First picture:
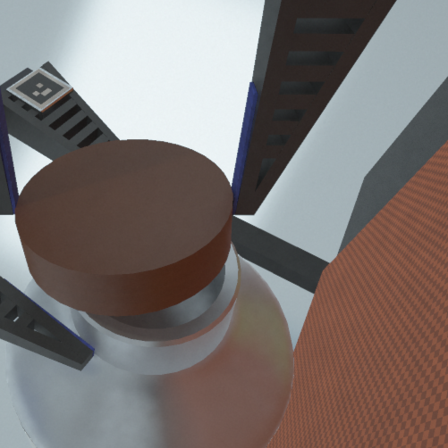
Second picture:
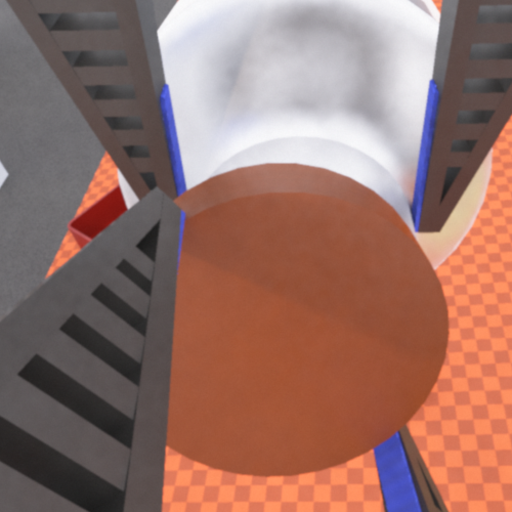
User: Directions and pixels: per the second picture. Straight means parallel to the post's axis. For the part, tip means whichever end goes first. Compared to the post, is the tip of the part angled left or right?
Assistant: Left.

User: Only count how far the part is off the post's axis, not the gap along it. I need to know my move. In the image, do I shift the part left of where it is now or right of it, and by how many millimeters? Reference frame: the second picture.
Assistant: Right of it, 3.6 mm

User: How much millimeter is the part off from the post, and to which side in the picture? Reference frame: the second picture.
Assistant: 3.6 mm to the left

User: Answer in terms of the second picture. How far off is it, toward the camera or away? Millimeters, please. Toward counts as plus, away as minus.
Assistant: +5.3 mm

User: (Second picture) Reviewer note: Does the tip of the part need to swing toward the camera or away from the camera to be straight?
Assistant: The tip needs to swing 11° toward the camera.

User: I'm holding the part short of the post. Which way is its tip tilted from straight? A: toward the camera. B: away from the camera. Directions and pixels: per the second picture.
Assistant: B

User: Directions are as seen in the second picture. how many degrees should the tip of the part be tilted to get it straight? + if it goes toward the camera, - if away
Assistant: +11°
